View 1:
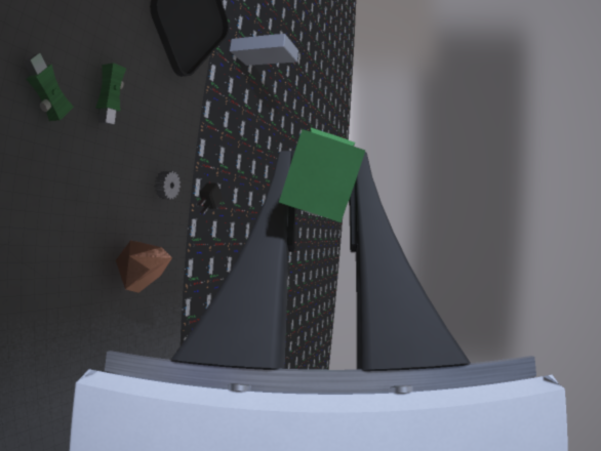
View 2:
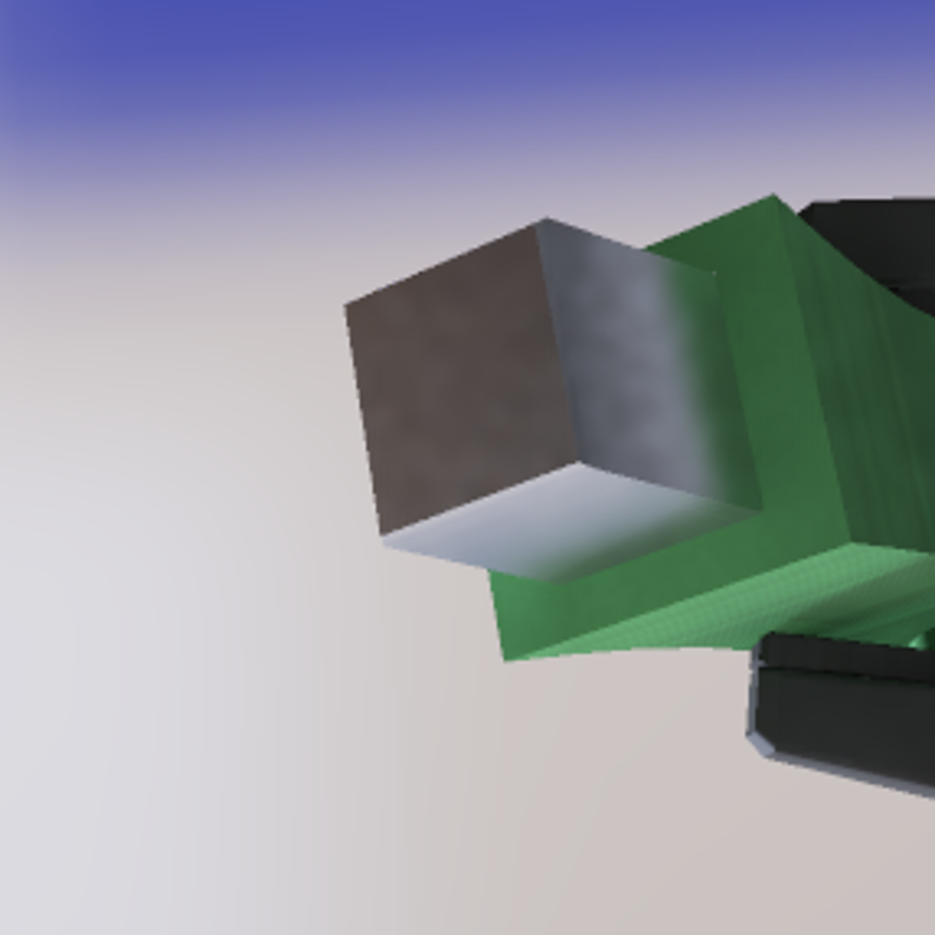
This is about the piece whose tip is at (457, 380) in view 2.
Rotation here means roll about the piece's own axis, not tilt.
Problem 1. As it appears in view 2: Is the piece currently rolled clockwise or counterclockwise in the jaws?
Counterclockwise
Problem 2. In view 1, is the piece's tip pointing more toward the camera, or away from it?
Away
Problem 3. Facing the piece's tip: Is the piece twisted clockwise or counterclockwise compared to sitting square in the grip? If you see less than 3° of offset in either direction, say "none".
Counterclockwise
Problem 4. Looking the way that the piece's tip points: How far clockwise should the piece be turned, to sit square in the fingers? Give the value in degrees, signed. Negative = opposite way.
-17.8
